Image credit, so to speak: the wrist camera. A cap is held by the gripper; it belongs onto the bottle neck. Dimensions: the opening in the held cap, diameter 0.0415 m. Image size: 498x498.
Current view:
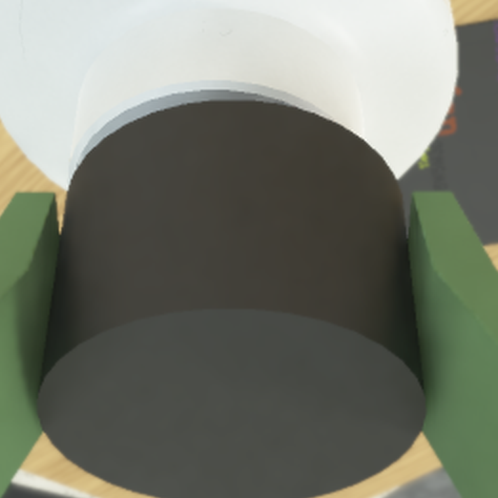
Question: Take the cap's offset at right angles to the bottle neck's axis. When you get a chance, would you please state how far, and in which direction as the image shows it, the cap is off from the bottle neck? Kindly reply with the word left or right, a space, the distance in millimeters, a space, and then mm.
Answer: right 2 mm
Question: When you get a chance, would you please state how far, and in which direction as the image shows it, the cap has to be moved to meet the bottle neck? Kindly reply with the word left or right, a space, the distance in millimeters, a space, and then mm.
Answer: left 2 mm
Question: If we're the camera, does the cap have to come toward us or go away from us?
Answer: away from us
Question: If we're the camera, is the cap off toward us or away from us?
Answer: toward us
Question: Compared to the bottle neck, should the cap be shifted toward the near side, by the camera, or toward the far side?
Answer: Toward the far side, 2 mm.
